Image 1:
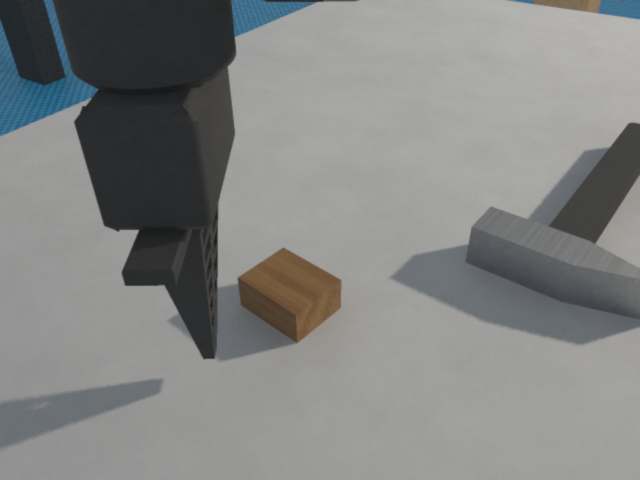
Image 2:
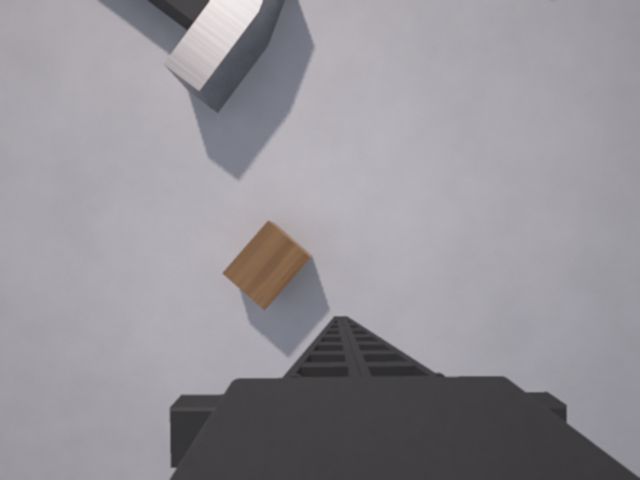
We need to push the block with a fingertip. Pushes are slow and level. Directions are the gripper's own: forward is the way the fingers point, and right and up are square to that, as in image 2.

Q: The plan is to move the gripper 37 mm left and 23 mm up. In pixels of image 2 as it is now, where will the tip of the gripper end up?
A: (276, 281)

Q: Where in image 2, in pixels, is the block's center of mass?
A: (269, 263)

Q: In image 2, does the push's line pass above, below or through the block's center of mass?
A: Below it

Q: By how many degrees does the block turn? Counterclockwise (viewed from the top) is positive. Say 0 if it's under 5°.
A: -14

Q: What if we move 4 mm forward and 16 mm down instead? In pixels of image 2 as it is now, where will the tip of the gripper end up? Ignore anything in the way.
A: (340, 344)
